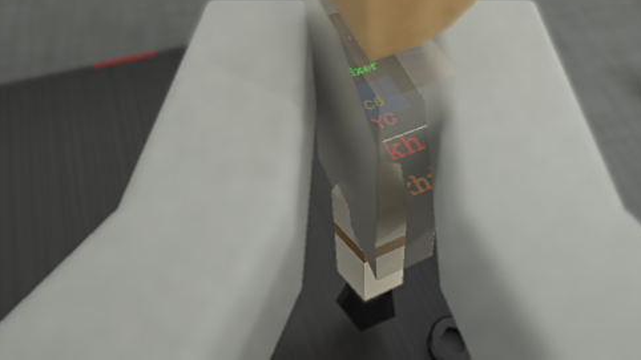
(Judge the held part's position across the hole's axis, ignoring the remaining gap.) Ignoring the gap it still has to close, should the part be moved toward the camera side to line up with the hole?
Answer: No

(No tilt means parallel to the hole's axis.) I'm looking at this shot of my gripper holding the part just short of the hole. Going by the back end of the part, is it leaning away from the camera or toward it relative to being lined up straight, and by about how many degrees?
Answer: Toward the camera, 3°

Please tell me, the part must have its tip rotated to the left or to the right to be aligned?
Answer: To the left.

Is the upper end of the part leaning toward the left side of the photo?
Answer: Yes
